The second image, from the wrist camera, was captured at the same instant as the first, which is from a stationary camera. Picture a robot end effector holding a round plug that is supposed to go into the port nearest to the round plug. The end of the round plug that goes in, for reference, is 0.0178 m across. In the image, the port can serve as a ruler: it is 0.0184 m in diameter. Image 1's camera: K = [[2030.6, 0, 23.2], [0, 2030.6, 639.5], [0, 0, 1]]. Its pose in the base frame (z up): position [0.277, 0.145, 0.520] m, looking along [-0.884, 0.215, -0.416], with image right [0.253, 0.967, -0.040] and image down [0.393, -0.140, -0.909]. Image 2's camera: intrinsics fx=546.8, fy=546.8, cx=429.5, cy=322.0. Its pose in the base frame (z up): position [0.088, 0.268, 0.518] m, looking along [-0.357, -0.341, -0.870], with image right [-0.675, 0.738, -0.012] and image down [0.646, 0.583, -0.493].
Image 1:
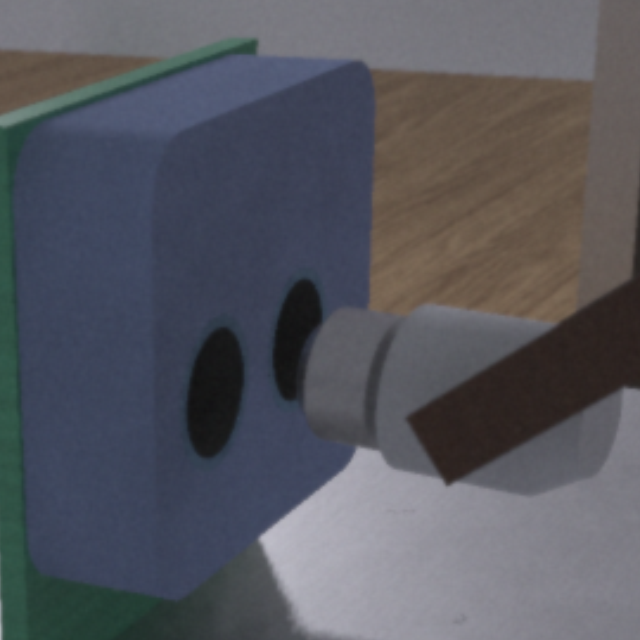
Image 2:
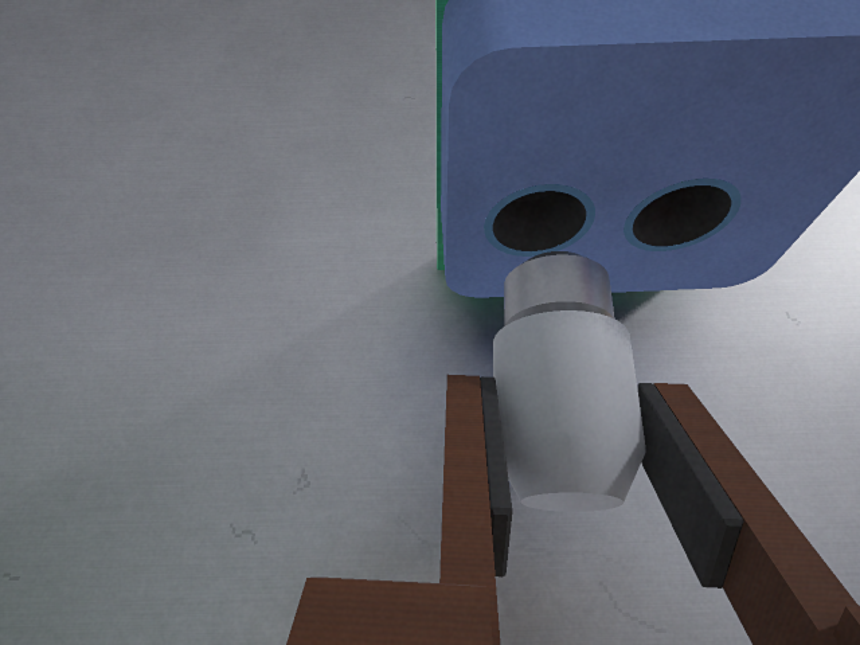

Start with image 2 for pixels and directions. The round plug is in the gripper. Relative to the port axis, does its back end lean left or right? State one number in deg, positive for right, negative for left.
-5

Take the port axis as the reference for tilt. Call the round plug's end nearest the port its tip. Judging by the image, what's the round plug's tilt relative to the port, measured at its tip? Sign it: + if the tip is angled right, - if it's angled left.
5°

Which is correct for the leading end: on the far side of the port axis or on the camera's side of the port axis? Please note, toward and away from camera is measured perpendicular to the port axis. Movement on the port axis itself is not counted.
Camera's side

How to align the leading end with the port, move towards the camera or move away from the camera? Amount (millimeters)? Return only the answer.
Away, 5.1 mm
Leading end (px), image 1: (318, 370)
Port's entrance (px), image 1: (215, 393)
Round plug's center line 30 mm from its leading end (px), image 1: (530, 408)
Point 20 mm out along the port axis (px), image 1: (350, 411)
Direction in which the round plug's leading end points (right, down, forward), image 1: [-0.81, -0.23, 0.54]
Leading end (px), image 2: (554, 271)
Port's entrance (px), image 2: (538, 223)
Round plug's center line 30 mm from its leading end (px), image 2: (566, 439)
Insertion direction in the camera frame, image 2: [-0.04, -0.87, 0.49]
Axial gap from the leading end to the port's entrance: 15.3 mm
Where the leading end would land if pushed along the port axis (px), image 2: (542, 205)
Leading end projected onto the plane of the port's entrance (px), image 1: (215, 357)

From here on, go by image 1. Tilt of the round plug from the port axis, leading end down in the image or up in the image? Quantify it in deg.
Up, 3 degrees
